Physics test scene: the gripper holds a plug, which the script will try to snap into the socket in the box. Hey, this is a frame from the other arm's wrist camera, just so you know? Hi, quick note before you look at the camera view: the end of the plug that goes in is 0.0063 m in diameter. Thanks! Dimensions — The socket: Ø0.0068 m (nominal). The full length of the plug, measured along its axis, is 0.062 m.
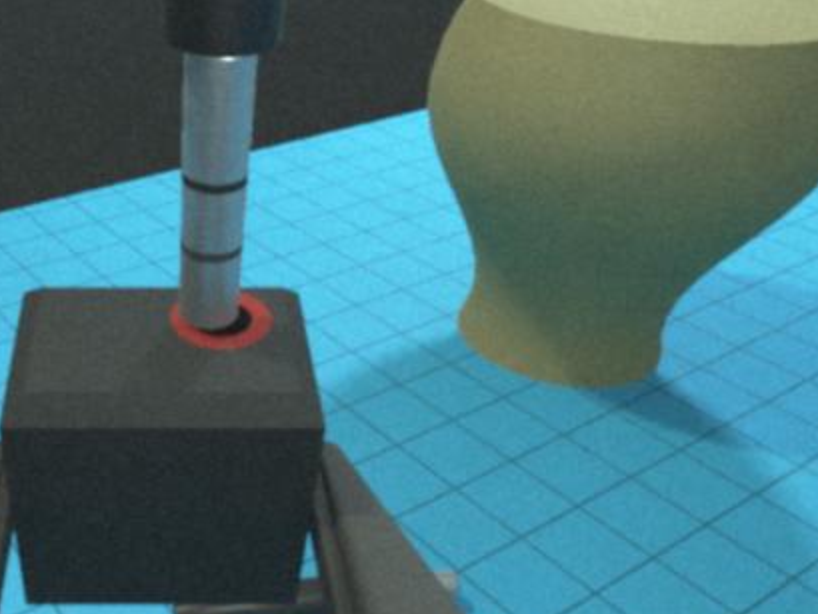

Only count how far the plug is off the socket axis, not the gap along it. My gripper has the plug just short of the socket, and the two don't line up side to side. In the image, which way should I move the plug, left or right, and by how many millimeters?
Right, 1.4 mm
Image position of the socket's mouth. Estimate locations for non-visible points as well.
(221, 318)
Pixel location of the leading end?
(208, 318)
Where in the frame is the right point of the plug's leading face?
(228, 319)
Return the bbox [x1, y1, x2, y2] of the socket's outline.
[189, 300, 252, 337]
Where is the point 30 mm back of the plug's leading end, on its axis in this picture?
(221, 35)
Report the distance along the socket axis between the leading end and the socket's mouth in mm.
0.1 mm
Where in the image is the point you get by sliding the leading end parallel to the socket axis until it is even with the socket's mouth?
(207, 319)
